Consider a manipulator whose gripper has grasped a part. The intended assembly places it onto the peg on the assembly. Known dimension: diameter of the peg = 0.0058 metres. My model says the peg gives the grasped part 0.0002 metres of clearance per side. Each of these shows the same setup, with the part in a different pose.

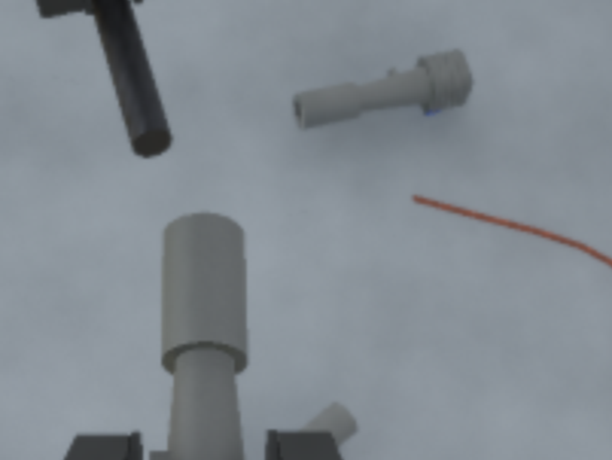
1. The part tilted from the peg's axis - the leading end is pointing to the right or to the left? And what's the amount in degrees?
Right, 14 degrees
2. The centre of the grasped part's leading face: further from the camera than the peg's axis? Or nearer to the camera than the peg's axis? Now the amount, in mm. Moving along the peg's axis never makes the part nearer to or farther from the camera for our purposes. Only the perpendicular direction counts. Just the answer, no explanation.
Further, 1 mm

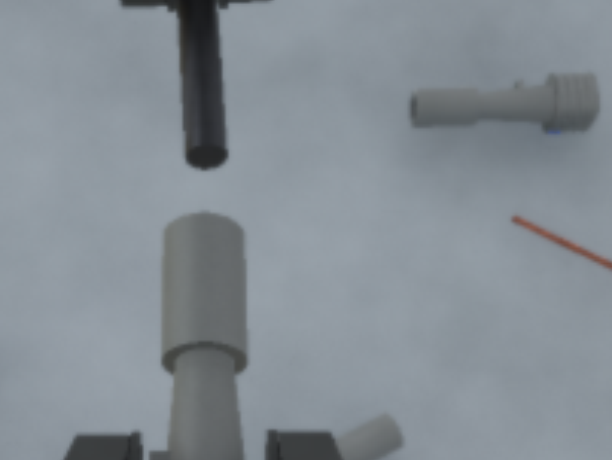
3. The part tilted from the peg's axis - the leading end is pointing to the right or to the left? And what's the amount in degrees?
Right, 2 degrees
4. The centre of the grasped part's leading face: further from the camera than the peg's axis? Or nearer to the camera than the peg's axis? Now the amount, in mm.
Further, 2 mm

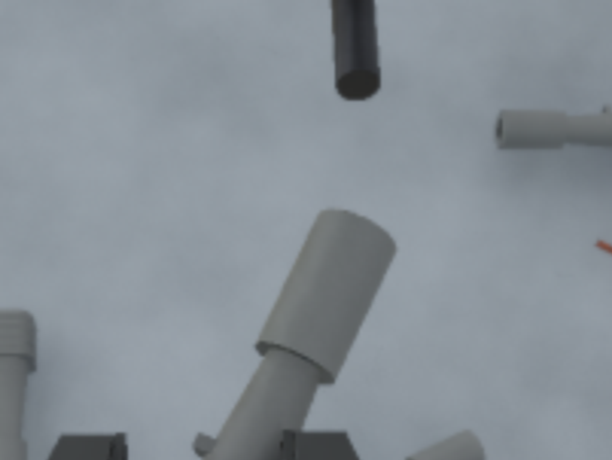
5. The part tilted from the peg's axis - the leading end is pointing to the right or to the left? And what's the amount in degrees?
Right, 28 degrees
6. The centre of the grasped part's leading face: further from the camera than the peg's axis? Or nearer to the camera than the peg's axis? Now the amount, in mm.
Further, 4 mm

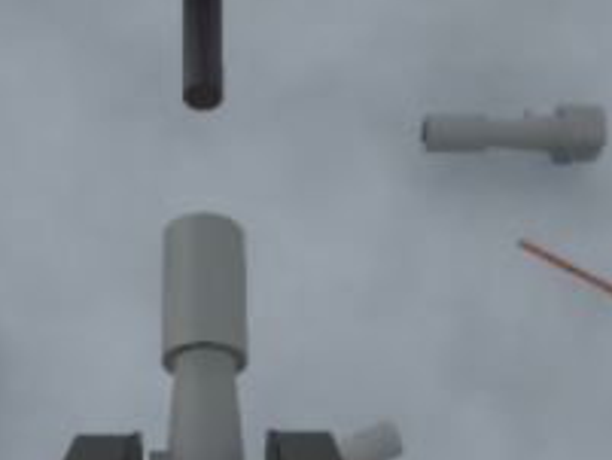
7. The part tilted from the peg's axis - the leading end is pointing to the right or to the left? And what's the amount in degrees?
0 degrees
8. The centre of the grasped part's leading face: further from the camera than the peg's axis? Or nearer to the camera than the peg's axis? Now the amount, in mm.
0 mm

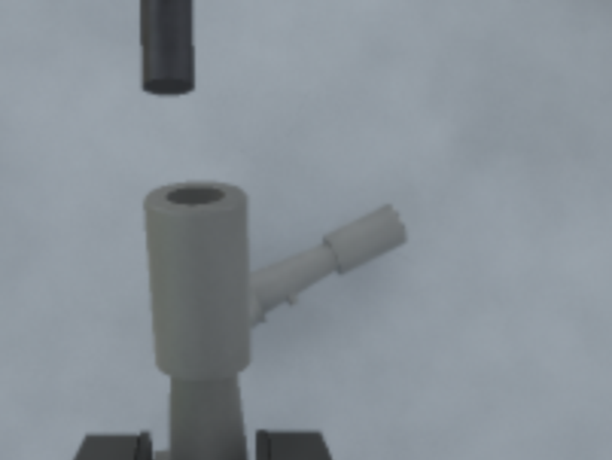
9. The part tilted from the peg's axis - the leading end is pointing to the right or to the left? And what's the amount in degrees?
Left, 2 degrees
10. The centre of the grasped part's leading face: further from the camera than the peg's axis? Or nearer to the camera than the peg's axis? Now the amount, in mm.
Nearer, 5 mm

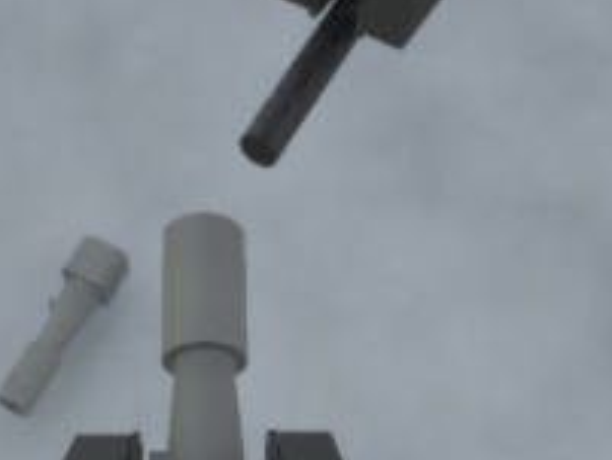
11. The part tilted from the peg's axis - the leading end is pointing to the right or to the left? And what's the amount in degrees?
Left, 28 degrees
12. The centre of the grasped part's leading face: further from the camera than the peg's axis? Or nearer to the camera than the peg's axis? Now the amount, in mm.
Further, 3 mm

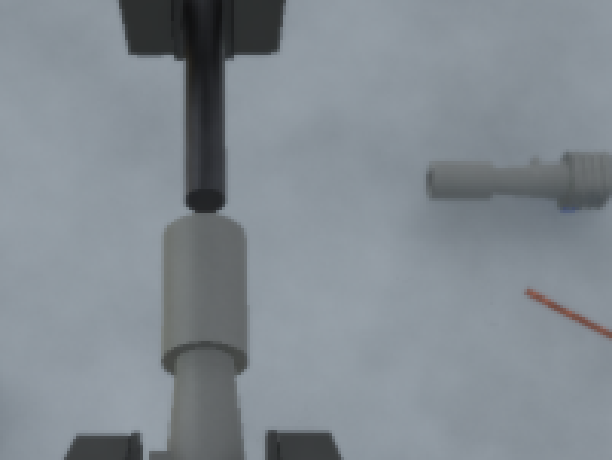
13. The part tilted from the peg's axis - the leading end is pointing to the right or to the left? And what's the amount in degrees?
0 degrees
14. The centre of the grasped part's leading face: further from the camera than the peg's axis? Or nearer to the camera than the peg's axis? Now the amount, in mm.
0 mm

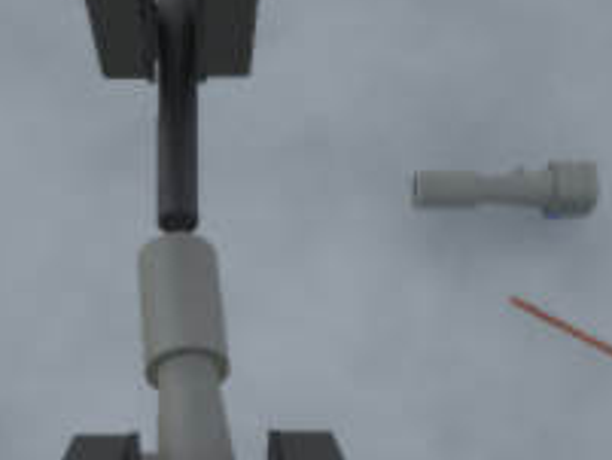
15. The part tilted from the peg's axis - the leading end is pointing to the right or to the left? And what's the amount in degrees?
Left, 4 degrees
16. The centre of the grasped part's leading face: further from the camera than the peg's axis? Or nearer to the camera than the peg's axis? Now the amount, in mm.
Further, 1 mm
